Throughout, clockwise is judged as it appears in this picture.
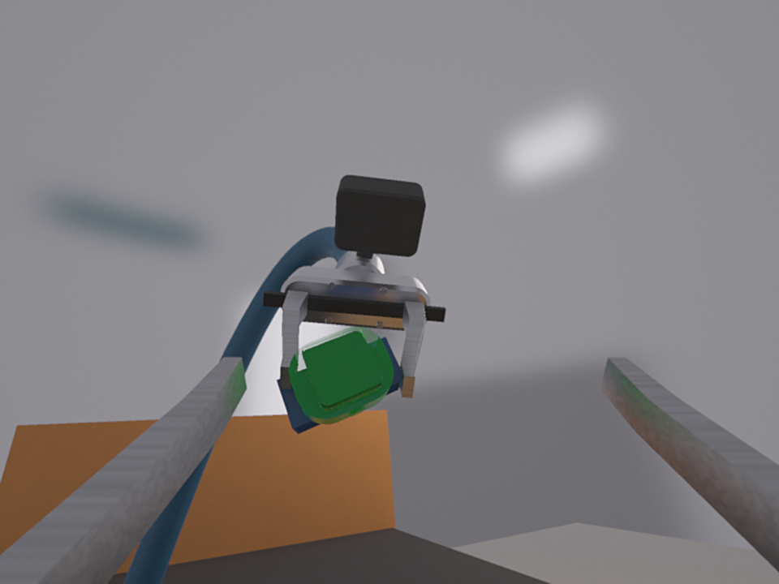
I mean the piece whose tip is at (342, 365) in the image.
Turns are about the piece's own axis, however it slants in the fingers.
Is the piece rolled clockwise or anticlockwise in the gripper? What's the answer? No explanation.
Anticlockwise
